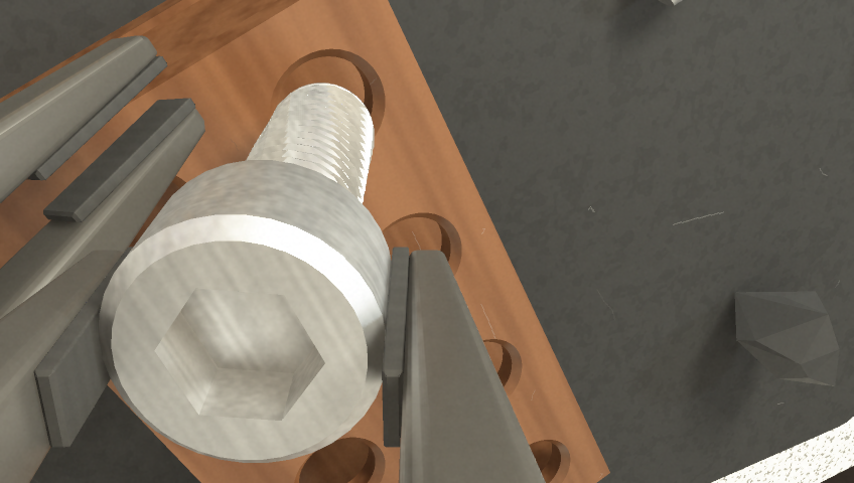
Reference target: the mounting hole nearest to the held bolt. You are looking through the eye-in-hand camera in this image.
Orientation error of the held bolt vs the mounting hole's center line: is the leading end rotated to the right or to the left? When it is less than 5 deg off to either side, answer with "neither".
right
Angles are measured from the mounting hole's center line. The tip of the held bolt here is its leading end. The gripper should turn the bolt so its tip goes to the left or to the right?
So the tip goes to the left.
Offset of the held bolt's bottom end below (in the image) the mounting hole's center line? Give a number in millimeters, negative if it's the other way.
0.2
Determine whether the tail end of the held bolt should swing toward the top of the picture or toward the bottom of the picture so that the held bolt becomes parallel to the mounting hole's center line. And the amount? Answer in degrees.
down, 4 deg
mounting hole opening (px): [329, 108]
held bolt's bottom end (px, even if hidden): [324, 131]
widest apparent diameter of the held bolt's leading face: 96 px
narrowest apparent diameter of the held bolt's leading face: 89 px
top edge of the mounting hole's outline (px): [326, 59]
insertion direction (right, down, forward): [-0.41, -0.42, 0.81]
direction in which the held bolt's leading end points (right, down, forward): [0.00, -0.41, 0.91]
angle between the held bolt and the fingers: 0 deg
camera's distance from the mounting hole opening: 18.0 cm
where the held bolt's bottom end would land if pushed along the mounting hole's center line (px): [306, 113]
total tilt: 24 deg
